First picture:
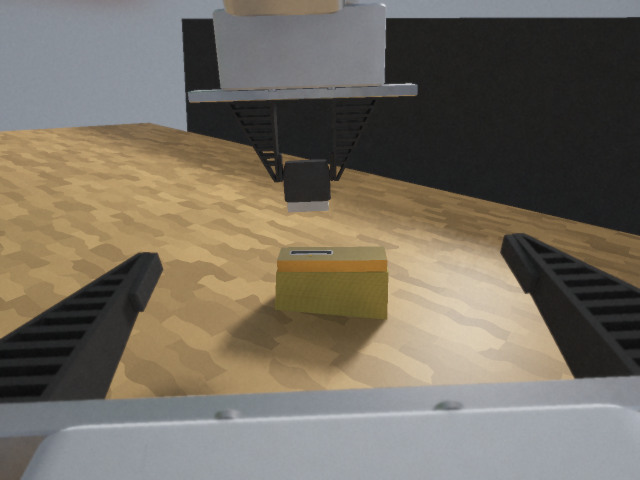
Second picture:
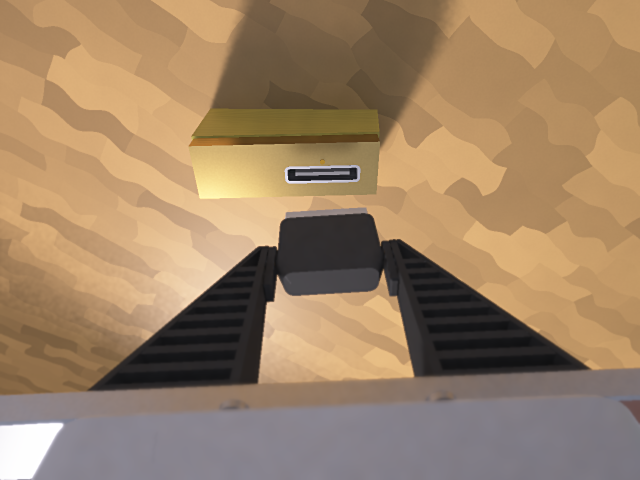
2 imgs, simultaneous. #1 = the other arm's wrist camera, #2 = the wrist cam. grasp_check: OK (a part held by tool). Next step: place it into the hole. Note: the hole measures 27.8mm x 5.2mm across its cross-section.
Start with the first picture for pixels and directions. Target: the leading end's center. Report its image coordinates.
(308, 210)
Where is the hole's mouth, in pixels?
(311, 252)
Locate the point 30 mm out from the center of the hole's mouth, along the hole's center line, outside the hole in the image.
(309, 211)
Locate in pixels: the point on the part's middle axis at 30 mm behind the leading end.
(305, 165)
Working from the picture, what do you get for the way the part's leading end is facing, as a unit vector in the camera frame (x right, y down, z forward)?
[0.05, 0.94, 0.34]
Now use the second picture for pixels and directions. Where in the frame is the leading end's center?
(326, 214)
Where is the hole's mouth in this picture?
(322, 174)
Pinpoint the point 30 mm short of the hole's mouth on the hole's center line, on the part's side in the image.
(324, 213)
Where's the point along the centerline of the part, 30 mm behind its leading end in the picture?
(330, 275)
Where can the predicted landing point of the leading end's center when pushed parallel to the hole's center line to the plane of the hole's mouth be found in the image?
(324, 175)
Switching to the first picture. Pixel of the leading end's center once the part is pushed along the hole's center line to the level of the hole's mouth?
(310, 252)
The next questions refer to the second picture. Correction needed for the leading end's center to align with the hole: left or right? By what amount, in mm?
left, 0.7 mm
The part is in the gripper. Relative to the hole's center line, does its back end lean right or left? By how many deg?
right, 1.0°
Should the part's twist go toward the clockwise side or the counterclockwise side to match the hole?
clockwise
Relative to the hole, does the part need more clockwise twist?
Yes.
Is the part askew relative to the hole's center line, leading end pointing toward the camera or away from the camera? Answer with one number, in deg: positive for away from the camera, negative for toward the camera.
-2.3
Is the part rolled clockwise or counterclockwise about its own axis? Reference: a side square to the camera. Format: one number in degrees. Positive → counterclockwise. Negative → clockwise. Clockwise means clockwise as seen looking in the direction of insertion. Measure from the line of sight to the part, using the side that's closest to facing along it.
-1.2
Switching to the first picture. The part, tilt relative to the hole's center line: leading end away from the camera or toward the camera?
toward
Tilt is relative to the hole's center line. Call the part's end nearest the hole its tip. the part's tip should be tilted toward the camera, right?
no
